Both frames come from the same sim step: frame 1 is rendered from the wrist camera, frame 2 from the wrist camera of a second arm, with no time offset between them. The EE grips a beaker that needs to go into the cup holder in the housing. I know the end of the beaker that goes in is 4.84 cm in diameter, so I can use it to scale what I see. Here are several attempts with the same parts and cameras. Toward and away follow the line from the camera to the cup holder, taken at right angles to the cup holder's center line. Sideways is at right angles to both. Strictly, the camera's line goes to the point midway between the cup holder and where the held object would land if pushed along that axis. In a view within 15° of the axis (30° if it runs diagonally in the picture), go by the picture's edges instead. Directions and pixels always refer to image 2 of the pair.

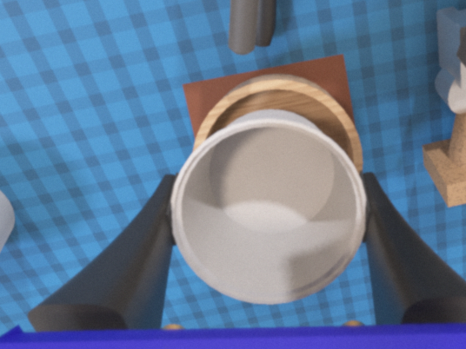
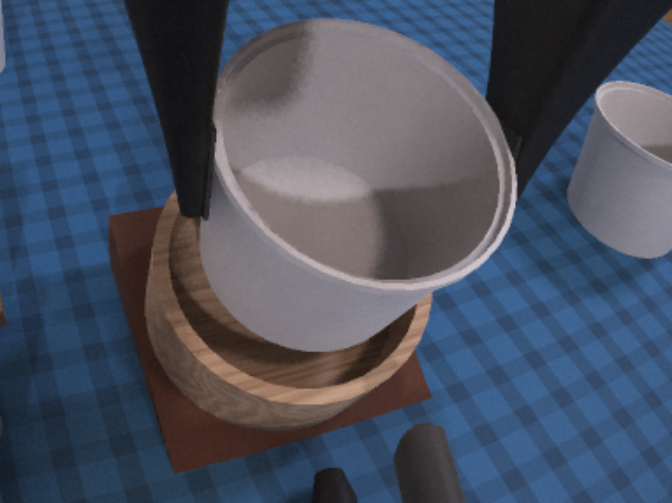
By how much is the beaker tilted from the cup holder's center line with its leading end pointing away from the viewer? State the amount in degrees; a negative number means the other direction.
0

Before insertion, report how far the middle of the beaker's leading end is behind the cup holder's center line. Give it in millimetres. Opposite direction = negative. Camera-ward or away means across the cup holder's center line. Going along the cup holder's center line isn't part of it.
3.7
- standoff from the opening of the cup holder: 1.2 mm

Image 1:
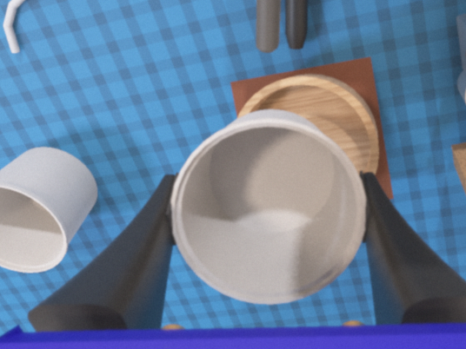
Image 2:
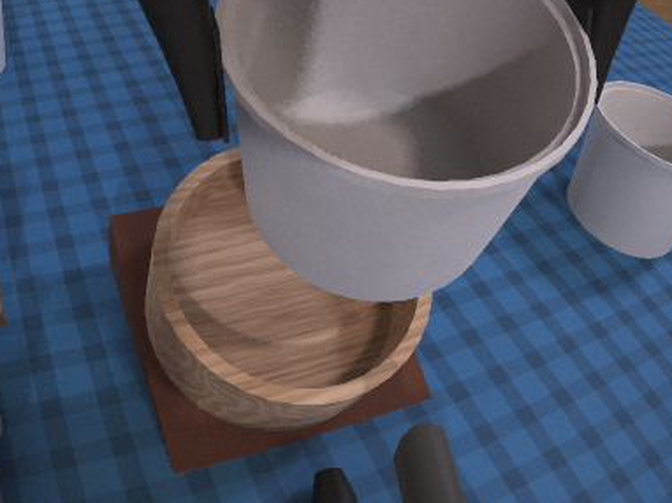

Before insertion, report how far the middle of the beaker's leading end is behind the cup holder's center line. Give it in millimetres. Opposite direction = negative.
7.1
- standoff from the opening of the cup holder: 27.2 mm

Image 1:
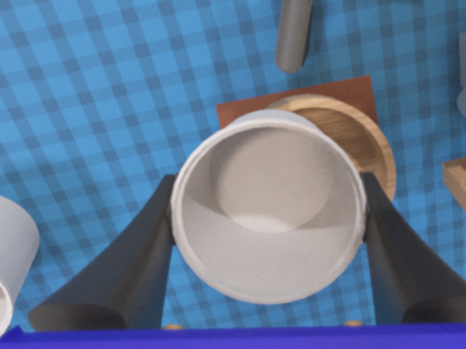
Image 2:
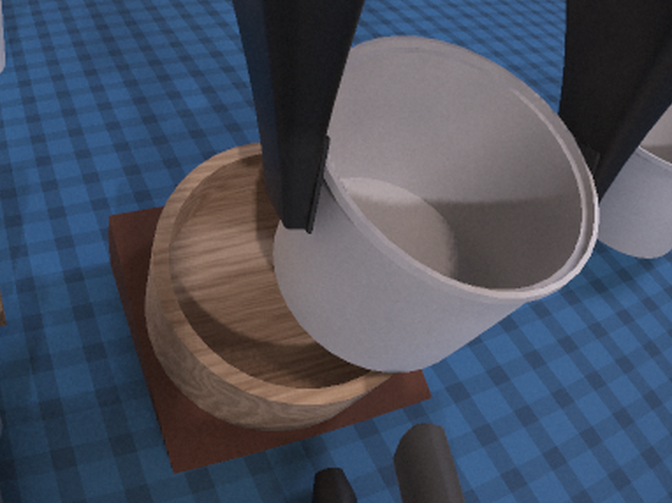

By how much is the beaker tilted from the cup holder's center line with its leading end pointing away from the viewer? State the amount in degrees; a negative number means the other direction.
-4
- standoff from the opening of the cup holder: 4.4 mm
